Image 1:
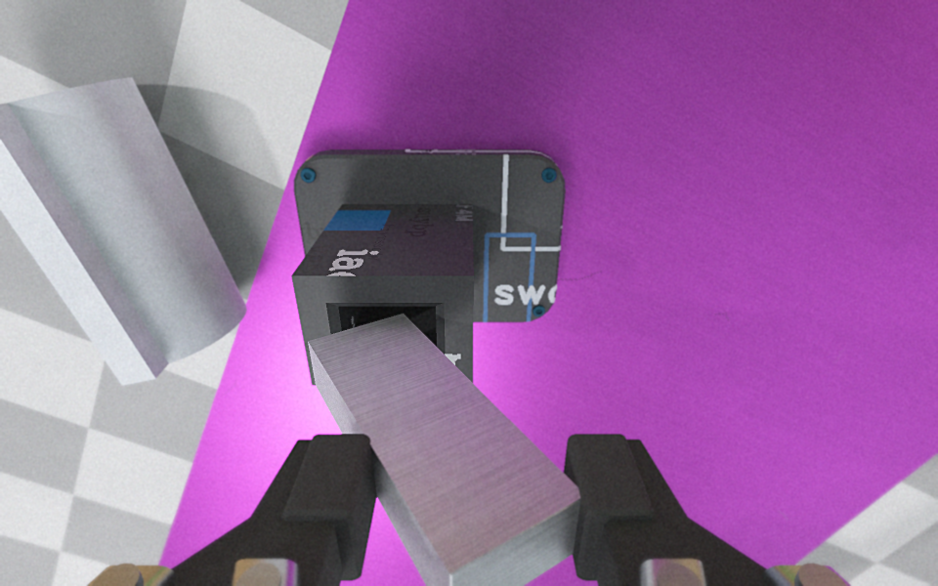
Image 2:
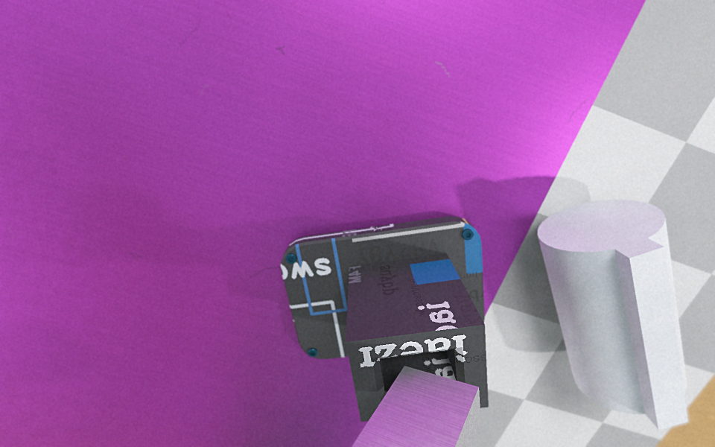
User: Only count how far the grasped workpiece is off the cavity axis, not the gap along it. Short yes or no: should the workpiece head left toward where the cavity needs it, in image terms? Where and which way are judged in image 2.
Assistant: Yes
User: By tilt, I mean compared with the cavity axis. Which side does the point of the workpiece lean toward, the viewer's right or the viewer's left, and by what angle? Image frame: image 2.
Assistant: The viewer's right, 32°
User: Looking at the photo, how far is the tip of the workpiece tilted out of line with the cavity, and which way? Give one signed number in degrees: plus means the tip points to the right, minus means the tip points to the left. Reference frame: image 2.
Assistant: 32°
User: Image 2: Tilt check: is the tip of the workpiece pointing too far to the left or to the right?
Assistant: right
